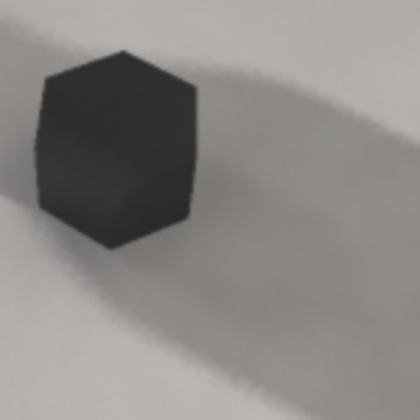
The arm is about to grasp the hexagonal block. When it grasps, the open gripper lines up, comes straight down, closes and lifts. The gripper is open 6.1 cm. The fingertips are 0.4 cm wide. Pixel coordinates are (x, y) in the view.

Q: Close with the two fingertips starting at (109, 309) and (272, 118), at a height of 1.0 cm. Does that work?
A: No
